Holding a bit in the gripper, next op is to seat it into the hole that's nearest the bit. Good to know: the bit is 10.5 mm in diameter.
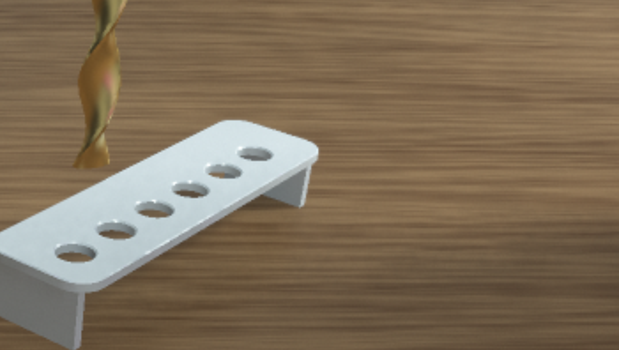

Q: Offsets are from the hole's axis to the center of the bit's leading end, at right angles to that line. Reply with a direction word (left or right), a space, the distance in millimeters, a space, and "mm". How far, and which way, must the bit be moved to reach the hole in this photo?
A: left 2.1 mm
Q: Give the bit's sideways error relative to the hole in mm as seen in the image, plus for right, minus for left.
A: +2.1 mm
